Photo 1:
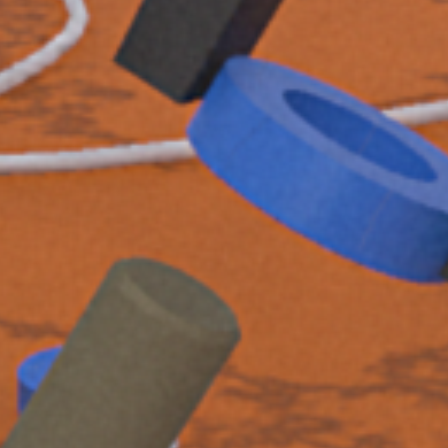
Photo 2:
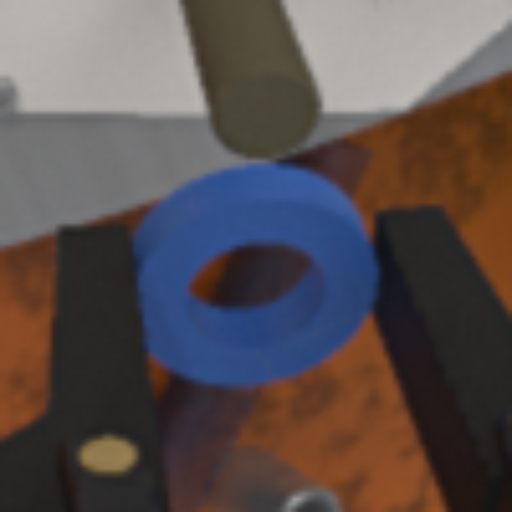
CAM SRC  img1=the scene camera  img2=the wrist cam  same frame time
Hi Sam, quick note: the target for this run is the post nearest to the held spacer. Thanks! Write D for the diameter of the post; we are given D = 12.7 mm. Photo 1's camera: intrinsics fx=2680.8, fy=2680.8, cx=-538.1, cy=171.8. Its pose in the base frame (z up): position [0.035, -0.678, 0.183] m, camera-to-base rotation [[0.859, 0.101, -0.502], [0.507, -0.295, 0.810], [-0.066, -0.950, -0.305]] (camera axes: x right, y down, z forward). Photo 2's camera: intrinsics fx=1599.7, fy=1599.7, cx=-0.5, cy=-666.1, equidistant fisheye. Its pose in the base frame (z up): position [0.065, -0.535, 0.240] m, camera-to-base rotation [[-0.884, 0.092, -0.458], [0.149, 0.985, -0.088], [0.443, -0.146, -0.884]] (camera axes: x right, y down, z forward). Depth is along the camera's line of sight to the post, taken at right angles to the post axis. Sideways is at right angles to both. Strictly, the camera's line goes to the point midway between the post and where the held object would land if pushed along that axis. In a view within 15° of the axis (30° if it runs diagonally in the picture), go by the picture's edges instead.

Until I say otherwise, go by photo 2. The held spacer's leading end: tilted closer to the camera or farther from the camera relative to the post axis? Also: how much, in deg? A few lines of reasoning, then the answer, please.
If it were straight, the held spacer would be seen about 35° from end-on
It's seen about 38° from end-on
Its rear end leans 38 - 35 = 3° farther from the camera, so its leading end points closer to the camera
Answer: closer, 3°

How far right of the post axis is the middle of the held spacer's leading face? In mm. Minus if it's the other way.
-6.6

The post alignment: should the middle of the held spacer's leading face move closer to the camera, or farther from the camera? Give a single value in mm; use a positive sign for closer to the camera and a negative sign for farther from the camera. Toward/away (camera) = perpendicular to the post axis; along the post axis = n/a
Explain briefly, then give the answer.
Photo 2: leading end at (246, 258), post at (267, 115)
Photo 1: leading end at (316, 202), post at (181, 293)
Let g be the gap along the axis, d the offset away from photo 2's camera, and s the offset to the right in photo 2
s ≈ -6.6 mm
In photo 2 it looks 14.9 mm out along the axis: 0.51 g + 0.86 d + 0.03 s = 14.9
In photo 1 it looks 13.2 mm out along the axis: 0.94 g + 0.33 d - 0.02 s = 13.2
Solving: g = 9.8 mm, d = 11.8 mm
Answer: 11.8
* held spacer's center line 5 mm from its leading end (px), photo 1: (346, 155)
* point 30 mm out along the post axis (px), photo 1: (362, 2)
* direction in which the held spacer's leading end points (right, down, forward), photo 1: [-0.41, 0.83, 0.37]
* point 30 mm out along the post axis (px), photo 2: (314, 259)
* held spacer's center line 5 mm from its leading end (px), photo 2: (253, 285)
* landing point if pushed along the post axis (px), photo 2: (234, 214)
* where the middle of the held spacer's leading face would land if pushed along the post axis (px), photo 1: (262, 288)
